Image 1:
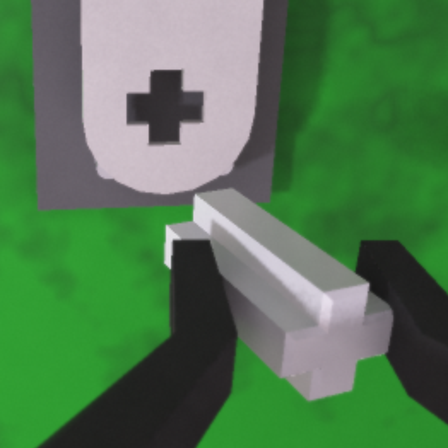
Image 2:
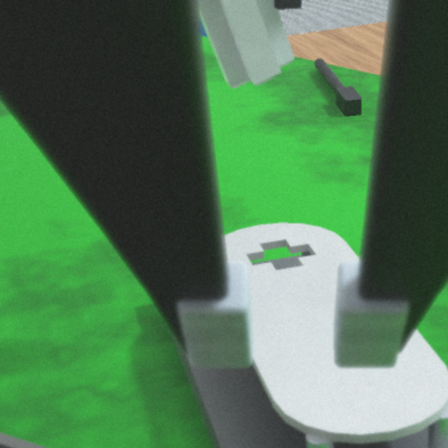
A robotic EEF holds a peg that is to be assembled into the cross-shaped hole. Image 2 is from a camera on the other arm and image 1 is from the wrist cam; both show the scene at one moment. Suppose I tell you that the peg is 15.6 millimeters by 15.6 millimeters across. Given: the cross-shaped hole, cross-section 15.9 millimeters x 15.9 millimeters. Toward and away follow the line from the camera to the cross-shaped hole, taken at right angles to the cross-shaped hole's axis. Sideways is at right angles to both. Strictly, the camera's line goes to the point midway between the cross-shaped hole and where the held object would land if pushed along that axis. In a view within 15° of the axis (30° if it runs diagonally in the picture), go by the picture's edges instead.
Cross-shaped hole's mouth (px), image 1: [165, 108]
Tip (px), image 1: [207, 234]
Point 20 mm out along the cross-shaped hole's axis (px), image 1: [184, 141]
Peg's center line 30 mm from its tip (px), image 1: [327, 333]
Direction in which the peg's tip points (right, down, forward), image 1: [-0.31, -0.36, 0.88]
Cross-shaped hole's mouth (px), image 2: [281, 254]
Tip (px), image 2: [260, 72]
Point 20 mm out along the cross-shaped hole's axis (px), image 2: [276, 175]
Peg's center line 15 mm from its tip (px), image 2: [236, 7]
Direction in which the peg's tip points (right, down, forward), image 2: [0.33, 0.73, 0.60]
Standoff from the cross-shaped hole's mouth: 41.1 mm
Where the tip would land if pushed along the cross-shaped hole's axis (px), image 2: [271, 241]
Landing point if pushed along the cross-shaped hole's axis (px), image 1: [165, 146]
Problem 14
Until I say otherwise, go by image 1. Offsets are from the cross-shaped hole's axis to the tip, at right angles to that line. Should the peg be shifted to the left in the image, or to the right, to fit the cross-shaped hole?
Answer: It should be shifted to the right.
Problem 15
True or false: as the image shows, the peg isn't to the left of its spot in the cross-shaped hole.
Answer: False
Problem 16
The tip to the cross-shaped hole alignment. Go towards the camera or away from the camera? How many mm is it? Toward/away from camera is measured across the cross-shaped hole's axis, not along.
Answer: Towards, 7.3 mm
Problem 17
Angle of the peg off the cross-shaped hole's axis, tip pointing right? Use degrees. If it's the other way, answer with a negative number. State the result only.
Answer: -15.0
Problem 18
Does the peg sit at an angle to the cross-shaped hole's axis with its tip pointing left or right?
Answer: Left
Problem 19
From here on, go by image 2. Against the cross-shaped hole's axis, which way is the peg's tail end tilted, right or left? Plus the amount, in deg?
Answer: Left, 16.5 degrees
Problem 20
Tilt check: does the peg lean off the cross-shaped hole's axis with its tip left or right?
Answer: Right
